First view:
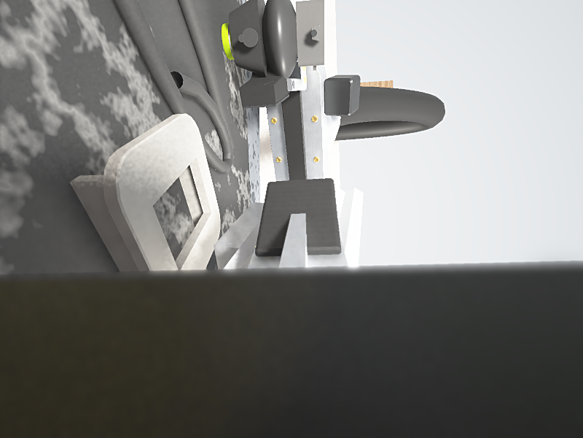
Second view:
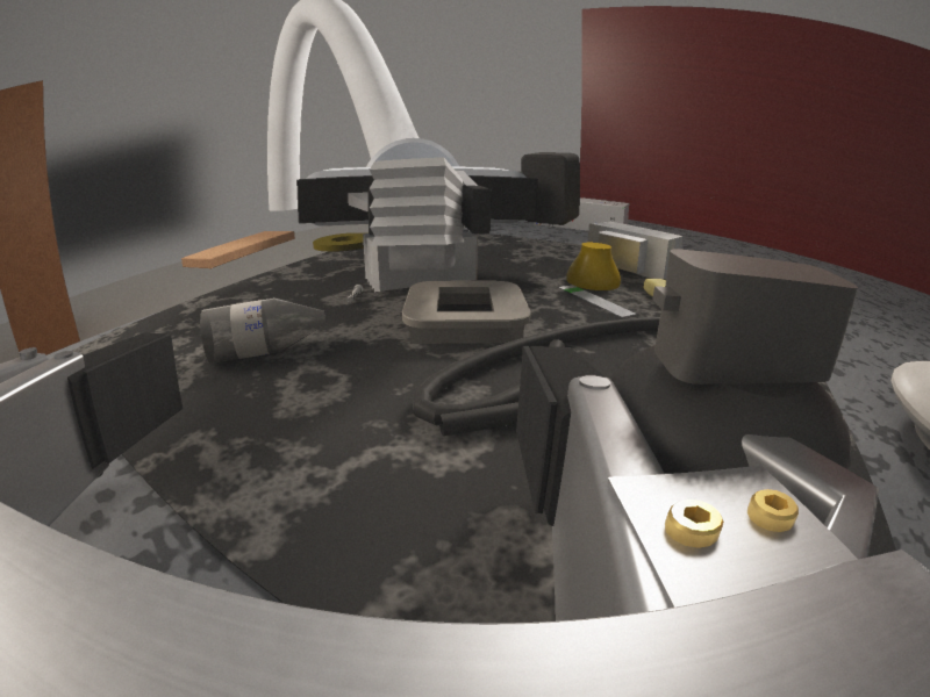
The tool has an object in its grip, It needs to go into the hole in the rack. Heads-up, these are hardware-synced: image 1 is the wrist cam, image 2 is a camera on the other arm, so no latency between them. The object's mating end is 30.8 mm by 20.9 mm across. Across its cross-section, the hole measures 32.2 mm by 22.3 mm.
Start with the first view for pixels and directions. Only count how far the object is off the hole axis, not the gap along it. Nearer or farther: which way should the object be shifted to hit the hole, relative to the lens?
Nearer
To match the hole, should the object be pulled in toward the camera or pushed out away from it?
Pulled in
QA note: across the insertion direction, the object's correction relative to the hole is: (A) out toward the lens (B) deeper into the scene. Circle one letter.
A
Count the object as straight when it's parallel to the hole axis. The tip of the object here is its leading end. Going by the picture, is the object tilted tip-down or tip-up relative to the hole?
tip-up
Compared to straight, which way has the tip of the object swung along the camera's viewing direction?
Away from the camera
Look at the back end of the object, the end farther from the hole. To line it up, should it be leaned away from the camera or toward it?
Away
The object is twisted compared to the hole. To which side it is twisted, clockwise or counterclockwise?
Clockwise
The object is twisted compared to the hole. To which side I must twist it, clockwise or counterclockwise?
Counterclockwise
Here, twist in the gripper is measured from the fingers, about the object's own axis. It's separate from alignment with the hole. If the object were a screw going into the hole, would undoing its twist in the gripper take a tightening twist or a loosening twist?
It would take a loosening twist of 15.8 degrees.
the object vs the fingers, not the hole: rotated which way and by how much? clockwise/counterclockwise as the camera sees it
clockwise, 15.8°
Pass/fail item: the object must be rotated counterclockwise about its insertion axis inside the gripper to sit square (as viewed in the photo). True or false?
True
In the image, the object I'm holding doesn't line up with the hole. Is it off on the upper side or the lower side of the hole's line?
lower
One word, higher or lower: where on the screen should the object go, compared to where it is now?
higher
